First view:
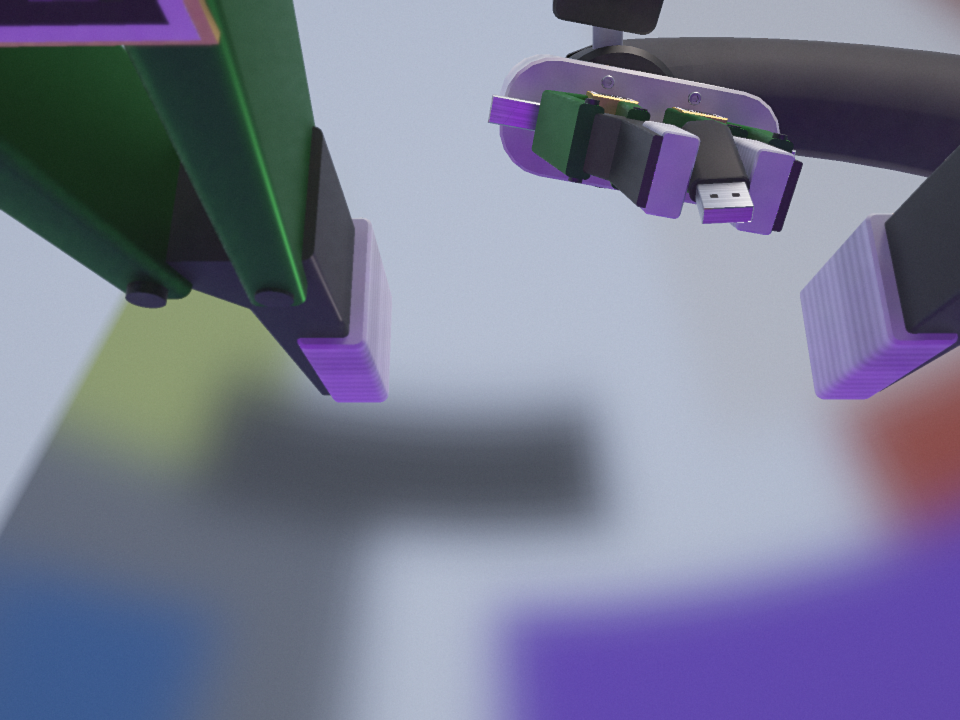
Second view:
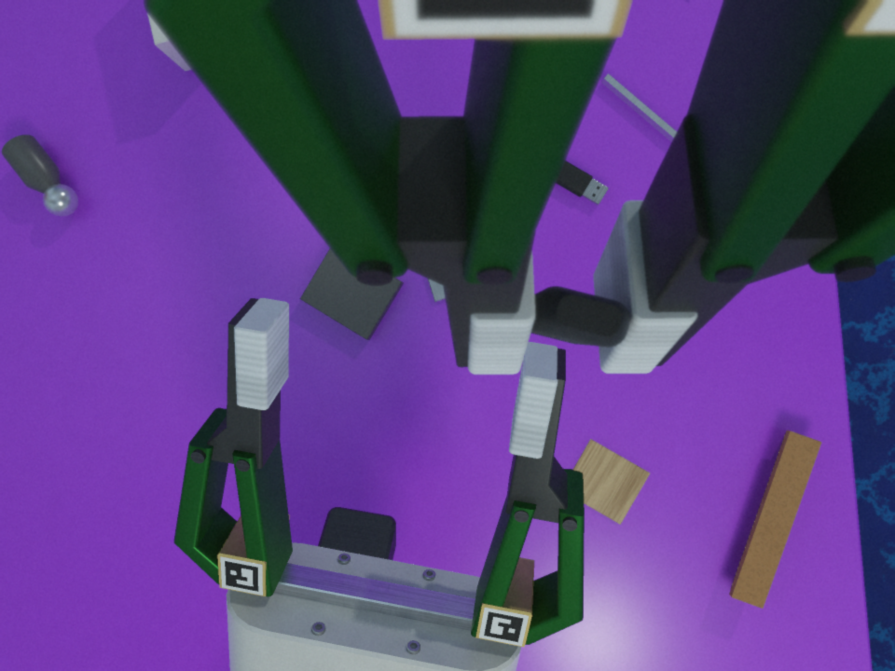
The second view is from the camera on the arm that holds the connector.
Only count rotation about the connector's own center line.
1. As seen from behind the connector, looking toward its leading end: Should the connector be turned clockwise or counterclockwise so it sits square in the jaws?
Counterclockwise
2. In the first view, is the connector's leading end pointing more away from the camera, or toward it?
Toward
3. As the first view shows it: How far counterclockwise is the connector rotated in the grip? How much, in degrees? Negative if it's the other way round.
15
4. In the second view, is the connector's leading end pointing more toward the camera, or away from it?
Away
